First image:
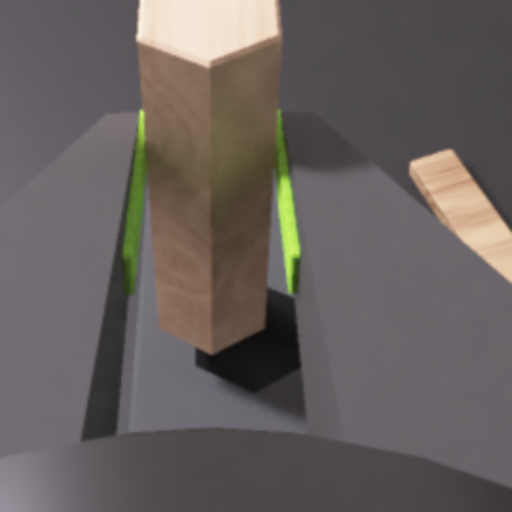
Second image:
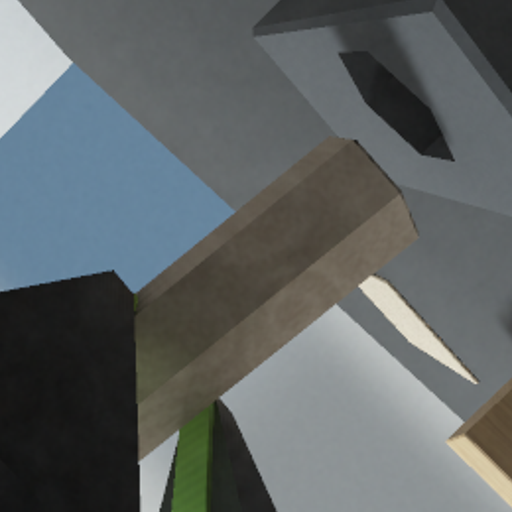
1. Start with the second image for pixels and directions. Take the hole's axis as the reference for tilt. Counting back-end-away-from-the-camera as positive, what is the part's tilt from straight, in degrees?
-2 degrees
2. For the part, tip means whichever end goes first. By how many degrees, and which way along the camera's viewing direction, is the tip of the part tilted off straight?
2° away from the camera
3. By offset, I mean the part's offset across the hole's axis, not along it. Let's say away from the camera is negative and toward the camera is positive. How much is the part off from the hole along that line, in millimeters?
-2 mm
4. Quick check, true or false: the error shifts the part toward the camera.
False
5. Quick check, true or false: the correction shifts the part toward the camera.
True
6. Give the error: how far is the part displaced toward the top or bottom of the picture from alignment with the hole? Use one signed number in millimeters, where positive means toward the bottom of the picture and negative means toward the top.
+6 mm
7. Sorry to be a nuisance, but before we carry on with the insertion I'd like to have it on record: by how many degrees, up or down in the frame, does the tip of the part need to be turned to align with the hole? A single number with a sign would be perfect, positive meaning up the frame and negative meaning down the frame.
+6°
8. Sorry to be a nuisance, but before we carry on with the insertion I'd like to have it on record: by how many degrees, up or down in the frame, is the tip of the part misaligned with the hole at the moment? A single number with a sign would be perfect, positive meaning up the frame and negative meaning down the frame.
-6°
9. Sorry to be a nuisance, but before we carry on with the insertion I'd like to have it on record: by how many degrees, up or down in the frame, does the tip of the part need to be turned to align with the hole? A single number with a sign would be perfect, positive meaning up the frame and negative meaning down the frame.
+6°
